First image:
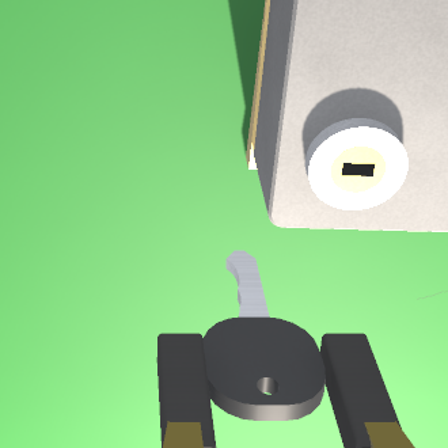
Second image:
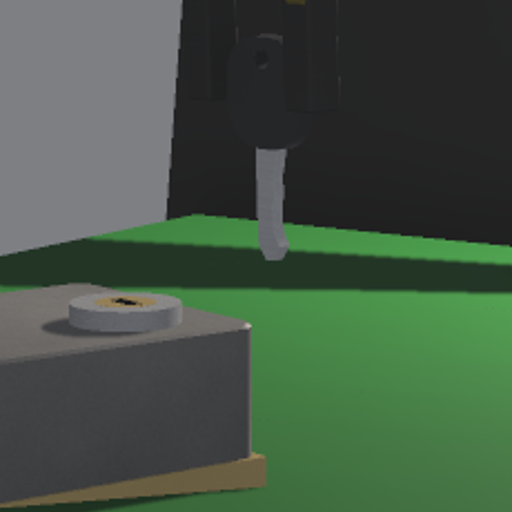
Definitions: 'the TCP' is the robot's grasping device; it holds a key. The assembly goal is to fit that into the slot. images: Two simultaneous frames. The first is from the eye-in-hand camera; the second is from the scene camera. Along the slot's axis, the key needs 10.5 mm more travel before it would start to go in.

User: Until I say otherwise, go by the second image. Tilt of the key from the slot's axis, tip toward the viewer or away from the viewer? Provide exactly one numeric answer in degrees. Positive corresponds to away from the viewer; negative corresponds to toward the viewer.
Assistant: +1
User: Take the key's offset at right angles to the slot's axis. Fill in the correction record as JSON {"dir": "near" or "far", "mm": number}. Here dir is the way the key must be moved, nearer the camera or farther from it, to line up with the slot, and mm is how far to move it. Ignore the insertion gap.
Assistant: {"dir": "far", "mm": 11}
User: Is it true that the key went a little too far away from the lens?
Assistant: No
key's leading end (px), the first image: (238, 255)
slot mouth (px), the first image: (358, 169)
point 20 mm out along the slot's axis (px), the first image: (382, 224)
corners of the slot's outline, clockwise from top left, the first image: (343, 162), (375, 163), (372, 176), (341, 175)
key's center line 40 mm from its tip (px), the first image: (267, 393)
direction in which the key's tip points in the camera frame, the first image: [0.00, -0.39, 0.92]
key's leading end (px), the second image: (274, 259)
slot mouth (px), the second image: (125, 302)
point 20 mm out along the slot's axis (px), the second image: (125, 203)
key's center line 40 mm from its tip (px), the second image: (268, 58)
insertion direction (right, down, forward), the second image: [-0.01, 1.00, 0.04]
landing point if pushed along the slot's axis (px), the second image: (274, 312)
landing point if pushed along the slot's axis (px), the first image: (233, 226)
